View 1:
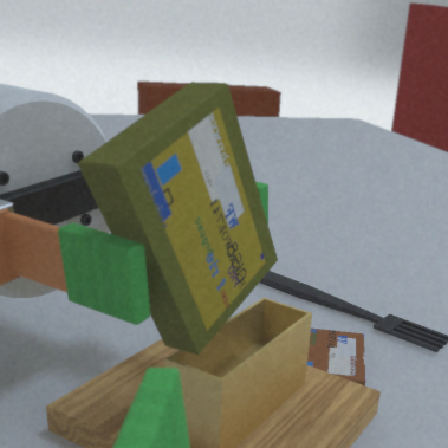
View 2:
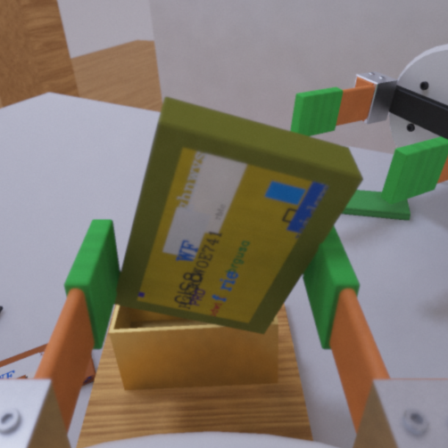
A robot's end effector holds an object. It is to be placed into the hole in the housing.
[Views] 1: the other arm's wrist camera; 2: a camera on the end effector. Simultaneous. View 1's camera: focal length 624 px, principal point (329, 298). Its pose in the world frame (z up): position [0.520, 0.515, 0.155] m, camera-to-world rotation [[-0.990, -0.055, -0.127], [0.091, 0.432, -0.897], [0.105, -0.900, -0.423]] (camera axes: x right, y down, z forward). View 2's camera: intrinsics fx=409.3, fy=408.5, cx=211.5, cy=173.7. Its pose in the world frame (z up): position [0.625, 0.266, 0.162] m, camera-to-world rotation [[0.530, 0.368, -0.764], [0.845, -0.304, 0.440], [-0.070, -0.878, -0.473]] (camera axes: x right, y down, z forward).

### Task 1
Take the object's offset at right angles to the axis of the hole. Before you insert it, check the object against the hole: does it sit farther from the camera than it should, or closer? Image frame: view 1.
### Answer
Farther
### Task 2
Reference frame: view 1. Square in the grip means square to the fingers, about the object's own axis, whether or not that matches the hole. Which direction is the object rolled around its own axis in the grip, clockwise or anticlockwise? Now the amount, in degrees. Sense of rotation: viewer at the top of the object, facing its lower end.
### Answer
1° clockwise
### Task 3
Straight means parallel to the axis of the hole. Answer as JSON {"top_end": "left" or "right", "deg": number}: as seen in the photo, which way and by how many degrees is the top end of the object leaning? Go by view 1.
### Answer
{"top_end": "left", "deg": 17}
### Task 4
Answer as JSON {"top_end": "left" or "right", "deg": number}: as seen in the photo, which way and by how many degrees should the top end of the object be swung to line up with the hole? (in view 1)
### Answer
{"top_end": "right", "deg": 17}
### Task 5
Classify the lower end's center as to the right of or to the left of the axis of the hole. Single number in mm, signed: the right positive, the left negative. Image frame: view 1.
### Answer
-8
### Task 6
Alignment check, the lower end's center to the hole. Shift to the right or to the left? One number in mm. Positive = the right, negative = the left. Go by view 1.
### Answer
+8
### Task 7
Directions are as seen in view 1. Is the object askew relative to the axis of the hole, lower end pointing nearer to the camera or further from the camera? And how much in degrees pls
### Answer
14° further
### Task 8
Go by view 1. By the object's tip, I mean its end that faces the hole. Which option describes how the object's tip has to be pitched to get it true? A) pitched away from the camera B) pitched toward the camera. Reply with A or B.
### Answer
B
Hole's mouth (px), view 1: (245, 333)
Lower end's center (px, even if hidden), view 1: (225, 301)
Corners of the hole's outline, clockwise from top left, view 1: (170, 358), (264, 299), (307, 313), (221, 378)
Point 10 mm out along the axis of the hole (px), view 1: (246, 309)
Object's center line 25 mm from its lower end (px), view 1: (204, 245)
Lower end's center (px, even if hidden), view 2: (191, 302)
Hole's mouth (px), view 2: (194, 304)
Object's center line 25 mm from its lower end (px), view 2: (211, 255)
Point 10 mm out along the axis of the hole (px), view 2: (191, 284)
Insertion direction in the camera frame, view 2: [0.07, 0.88, 0.47]
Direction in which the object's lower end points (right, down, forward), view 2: [-0.28, 0.78, 0.56]
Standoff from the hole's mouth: 10 mm
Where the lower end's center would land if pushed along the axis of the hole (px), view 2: (194, 323)
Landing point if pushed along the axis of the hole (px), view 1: (224, 326)
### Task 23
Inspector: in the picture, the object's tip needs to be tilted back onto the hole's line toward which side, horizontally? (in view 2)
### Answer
Right
